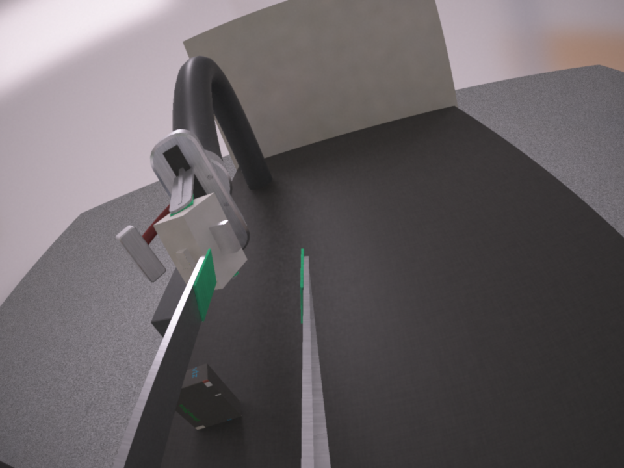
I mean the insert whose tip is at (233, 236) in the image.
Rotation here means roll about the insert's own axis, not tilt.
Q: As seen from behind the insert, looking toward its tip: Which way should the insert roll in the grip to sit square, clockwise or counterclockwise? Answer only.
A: Clockwise

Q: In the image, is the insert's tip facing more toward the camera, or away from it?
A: Toward

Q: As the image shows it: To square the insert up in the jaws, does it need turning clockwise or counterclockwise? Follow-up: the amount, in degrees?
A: Counterclockwise, 8°
